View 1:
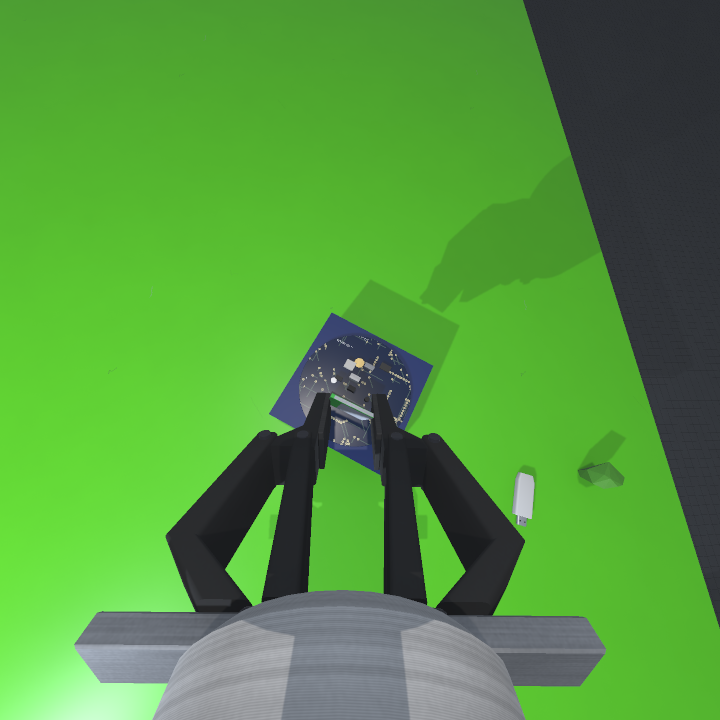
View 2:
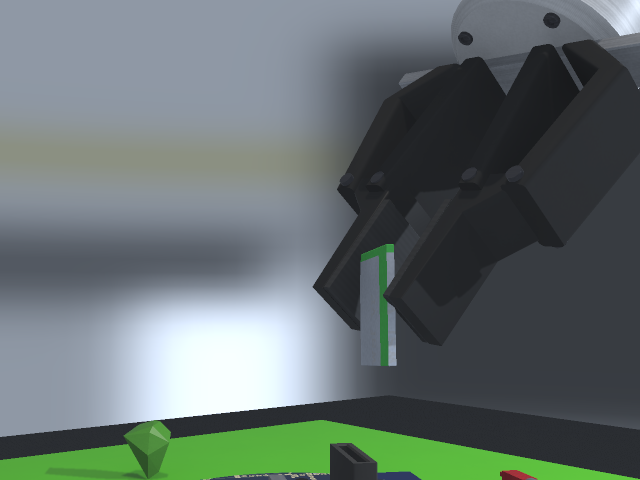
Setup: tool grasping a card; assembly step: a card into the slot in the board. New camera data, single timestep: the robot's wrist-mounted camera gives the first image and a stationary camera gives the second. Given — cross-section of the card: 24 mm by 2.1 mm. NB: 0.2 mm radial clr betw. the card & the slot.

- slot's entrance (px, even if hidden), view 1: (347, 404)
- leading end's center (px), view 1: (345, 410)
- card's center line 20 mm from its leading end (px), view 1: (349, 407)
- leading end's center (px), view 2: (377, 365)
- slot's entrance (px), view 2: (352, 452)
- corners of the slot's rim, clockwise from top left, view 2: (337, 444), (346, 444), (368, 461), (359, 461)
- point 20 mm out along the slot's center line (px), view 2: (352, 377)
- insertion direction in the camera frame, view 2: [0.00, 1.00, -0.06]
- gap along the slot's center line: 23.0 mm
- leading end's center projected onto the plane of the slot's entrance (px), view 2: (377, 451)
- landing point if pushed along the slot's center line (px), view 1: (342, 413)

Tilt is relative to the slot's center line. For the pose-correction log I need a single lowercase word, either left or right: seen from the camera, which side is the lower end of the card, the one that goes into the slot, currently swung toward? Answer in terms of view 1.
left

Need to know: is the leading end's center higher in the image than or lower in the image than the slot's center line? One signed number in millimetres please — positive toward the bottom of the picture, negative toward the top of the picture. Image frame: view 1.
6.5

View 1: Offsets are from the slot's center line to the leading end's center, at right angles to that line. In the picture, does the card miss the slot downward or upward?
It misses downward in the picture.

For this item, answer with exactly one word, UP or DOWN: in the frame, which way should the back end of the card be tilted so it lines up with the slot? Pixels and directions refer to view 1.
UP

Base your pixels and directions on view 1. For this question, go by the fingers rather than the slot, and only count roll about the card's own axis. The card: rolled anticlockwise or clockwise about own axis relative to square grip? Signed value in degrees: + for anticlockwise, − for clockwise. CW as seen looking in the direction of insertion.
-24

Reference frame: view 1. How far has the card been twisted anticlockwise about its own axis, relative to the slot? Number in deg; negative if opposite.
3

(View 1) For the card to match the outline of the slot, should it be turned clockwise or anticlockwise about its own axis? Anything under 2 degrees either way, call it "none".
clockwise

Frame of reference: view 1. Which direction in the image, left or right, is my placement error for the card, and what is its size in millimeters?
Left, 3.1 mm
